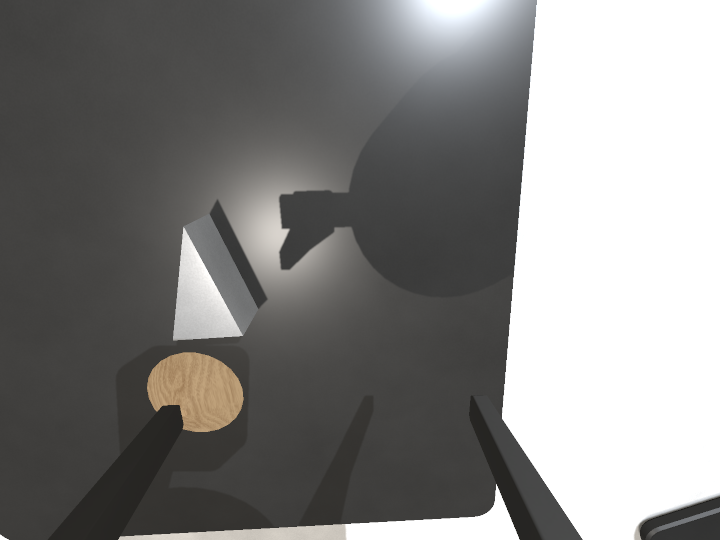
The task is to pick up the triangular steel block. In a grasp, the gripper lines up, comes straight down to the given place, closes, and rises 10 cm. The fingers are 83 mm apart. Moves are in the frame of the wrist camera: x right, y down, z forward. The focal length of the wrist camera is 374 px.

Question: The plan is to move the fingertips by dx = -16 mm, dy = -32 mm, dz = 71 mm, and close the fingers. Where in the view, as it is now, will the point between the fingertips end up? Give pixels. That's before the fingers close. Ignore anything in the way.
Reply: (305, 287)

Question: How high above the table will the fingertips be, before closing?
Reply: 10 mm

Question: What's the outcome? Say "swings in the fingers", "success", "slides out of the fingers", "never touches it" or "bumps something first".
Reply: bumps something first
